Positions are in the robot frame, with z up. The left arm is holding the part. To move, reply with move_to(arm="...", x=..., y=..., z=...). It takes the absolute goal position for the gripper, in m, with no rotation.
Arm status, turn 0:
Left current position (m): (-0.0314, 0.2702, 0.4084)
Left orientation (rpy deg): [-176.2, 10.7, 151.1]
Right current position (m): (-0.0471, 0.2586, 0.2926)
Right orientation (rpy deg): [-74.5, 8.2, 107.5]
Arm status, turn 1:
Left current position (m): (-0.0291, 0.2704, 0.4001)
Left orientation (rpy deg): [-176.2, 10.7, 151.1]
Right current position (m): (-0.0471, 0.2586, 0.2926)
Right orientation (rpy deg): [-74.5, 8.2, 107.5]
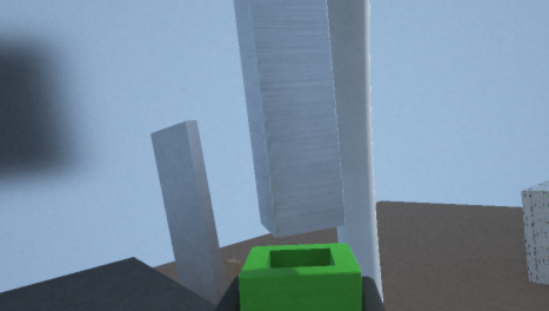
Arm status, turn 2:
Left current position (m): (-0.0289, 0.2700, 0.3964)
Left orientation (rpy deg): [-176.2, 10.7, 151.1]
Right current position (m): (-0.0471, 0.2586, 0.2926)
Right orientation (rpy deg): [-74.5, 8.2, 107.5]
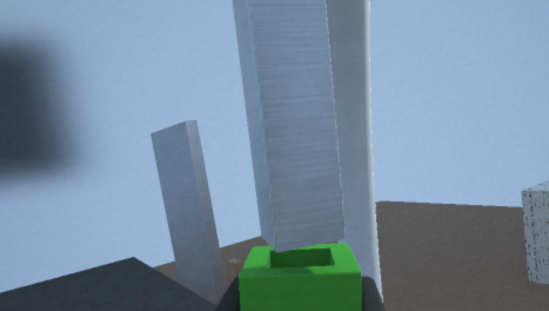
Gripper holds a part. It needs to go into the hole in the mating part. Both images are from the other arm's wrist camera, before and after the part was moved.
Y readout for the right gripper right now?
0.2586 m
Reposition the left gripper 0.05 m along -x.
move_to(arm="left", x=-0.0789, y=0.2700, z=0.3964)
